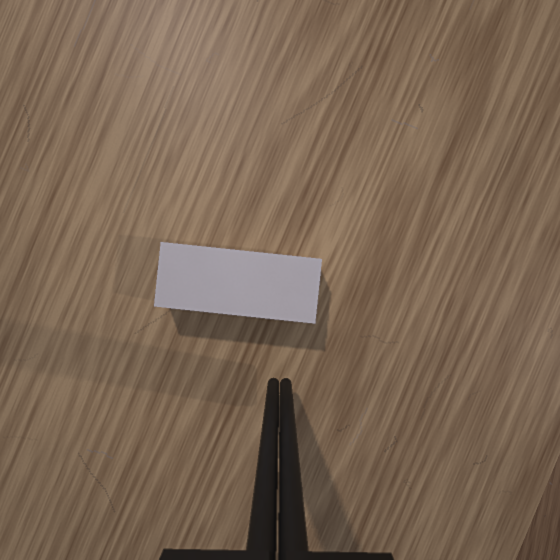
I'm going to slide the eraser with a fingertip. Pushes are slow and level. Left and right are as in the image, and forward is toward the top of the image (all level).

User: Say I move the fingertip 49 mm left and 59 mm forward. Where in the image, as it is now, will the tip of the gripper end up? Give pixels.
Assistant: (155, 247)

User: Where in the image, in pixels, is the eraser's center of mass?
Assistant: (240, 282)

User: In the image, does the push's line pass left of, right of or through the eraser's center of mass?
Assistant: Left of it

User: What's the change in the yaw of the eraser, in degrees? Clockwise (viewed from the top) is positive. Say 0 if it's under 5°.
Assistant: 33
